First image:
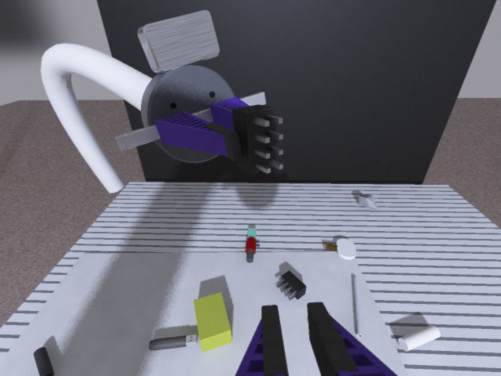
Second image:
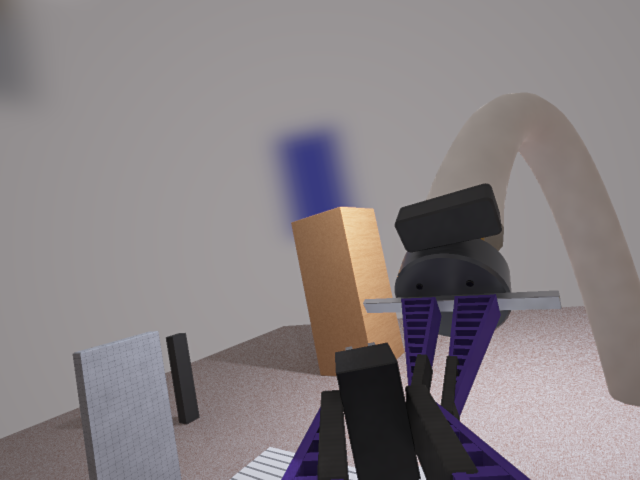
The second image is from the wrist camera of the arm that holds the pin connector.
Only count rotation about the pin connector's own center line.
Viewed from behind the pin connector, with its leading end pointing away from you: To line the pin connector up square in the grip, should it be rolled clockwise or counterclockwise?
clockwise

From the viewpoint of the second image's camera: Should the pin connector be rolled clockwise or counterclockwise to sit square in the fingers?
clockwise
